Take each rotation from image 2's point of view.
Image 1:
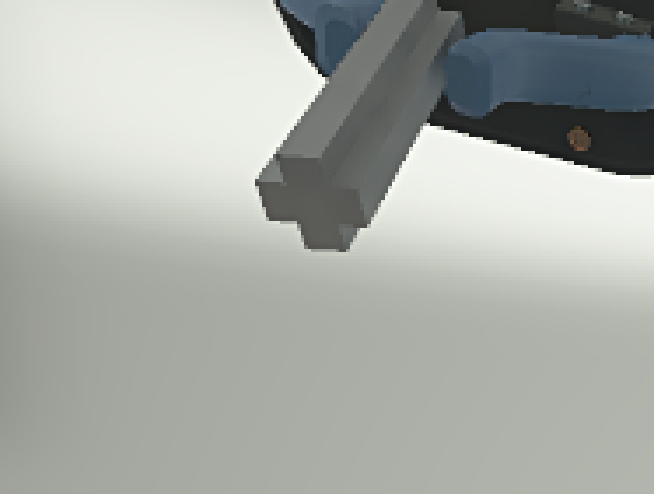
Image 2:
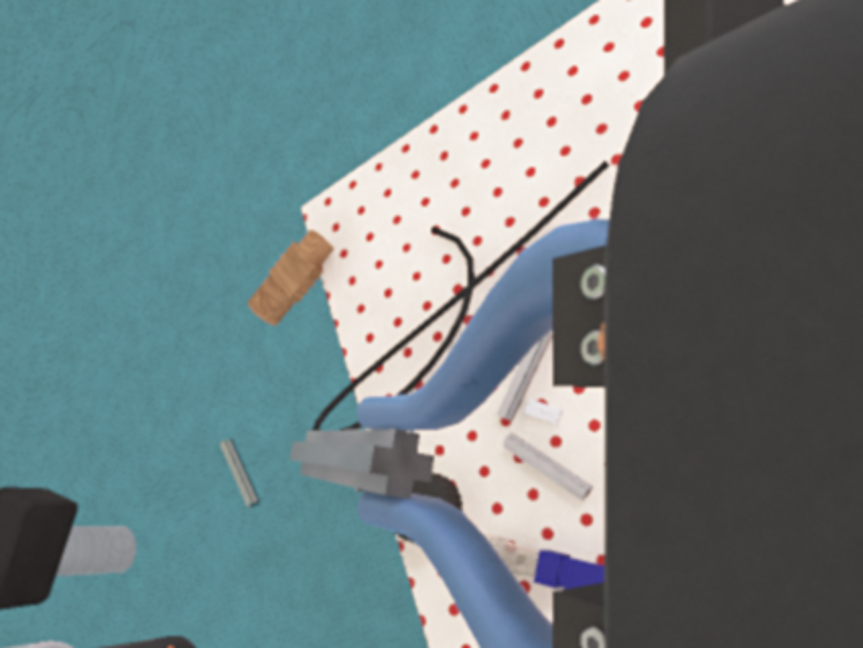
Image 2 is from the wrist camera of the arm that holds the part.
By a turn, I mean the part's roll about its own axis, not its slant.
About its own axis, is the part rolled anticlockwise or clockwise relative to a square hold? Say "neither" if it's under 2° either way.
clockwise
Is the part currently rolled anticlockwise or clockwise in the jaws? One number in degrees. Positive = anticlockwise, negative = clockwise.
-10
